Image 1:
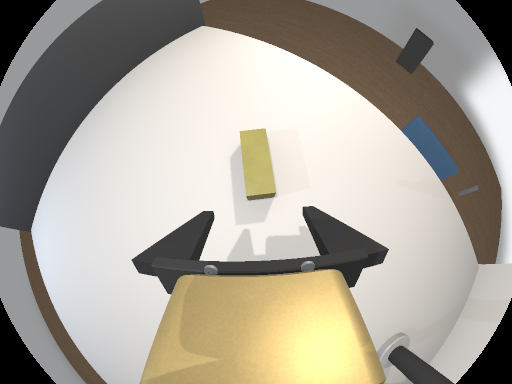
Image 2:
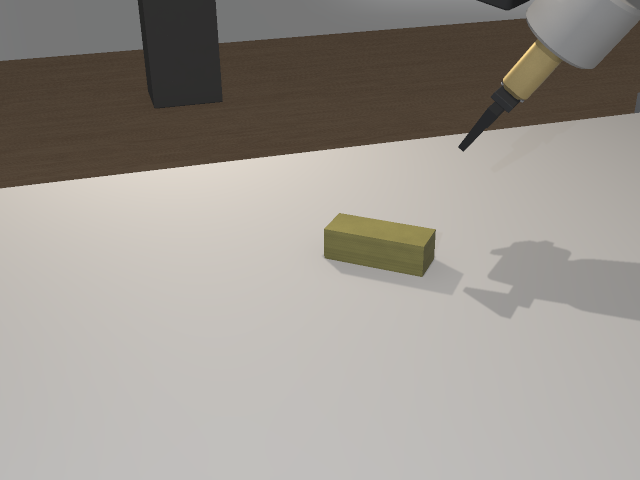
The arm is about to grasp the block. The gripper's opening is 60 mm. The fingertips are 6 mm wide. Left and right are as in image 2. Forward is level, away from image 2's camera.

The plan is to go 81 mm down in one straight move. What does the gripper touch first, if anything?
Nothing
